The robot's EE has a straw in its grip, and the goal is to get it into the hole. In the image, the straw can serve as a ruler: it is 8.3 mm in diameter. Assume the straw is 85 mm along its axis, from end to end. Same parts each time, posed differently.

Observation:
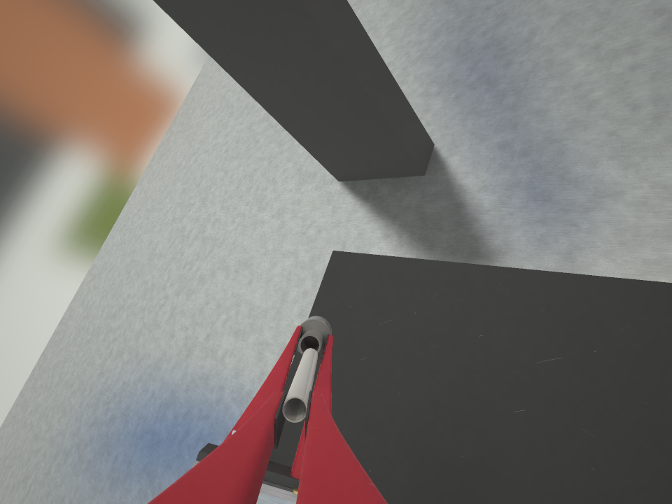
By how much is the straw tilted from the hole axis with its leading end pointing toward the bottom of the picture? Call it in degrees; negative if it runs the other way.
-3
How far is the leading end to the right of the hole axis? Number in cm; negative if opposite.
0.27
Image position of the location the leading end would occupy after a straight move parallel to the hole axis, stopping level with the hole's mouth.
(313, 347)

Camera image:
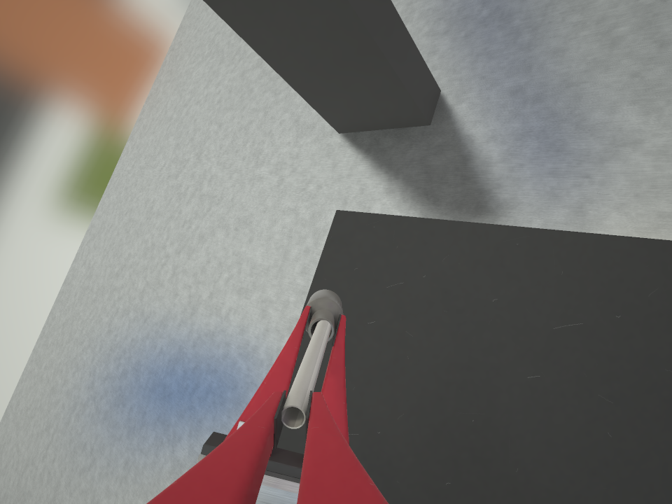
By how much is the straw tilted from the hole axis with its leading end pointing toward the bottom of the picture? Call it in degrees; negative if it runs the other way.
-8
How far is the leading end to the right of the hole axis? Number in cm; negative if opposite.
0.17
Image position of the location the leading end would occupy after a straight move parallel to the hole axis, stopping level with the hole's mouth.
(324, 324)

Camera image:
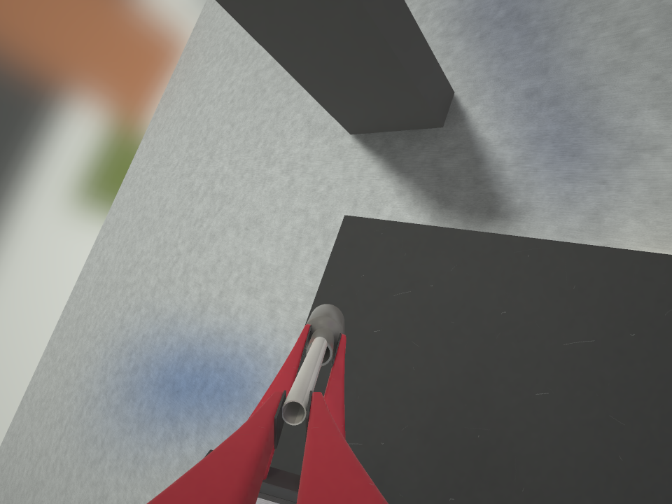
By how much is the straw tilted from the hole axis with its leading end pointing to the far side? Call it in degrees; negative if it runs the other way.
-1
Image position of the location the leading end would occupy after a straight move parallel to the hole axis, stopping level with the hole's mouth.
(320, 342)

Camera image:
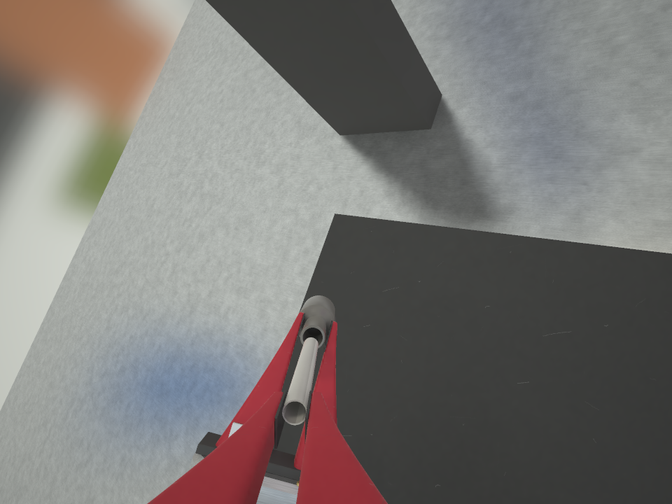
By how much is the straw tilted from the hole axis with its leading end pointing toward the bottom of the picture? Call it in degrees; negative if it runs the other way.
0
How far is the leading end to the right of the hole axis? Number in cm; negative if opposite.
0.00
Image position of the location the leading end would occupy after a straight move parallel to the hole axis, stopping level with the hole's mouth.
(312, 337)

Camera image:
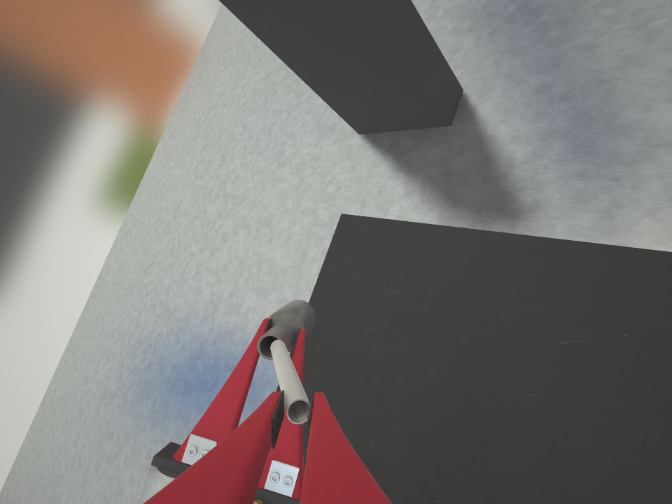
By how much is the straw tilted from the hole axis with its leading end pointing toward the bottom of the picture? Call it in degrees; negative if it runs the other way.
1
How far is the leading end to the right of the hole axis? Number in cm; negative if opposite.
0.53
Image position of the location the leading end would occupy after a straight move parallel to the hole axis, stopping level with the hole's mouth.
(279, 345)

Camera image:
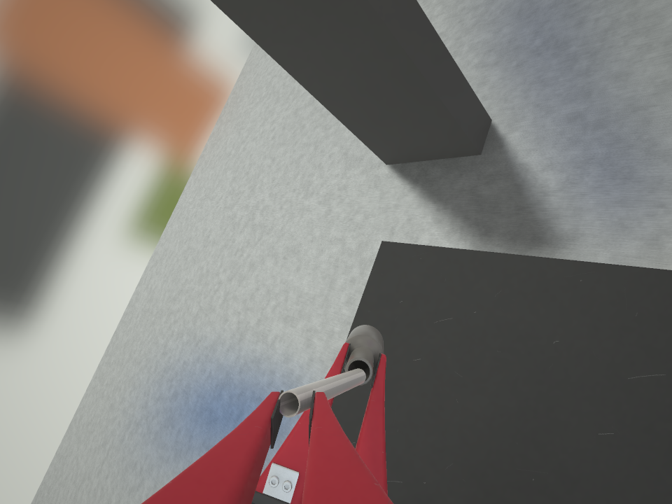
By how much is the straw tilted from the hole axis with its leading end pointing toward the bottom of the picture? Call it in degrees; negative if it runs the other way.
8
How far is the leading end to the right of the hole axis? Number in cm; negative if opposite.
-0.01
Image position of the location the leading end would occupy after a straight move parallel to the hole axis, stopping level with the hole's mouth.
(358, 375)

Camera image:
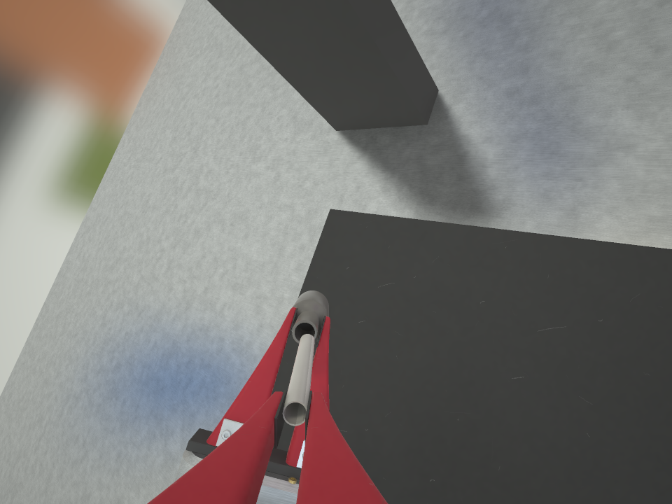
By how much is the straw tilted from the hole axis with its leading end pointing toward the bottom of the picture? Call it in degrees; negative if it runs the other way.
-1
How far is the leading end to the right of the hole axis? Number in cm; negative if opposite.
0.25
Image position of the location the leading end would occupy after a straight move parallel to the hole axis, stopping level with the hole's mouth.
(308, 335)

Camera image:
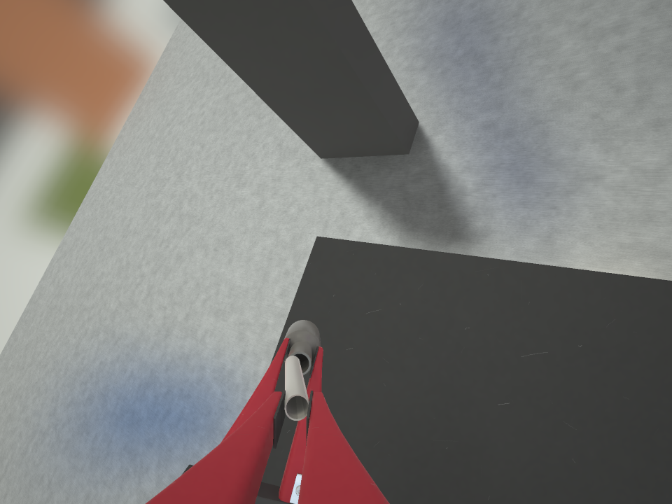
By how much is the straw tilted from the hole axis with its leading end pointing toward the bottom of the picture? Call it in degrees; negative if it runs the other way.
5
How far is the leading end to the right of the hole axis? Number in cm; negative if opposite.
-0.30
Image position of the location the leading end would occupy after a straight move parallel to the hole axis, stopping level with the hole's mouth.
(294, 355)
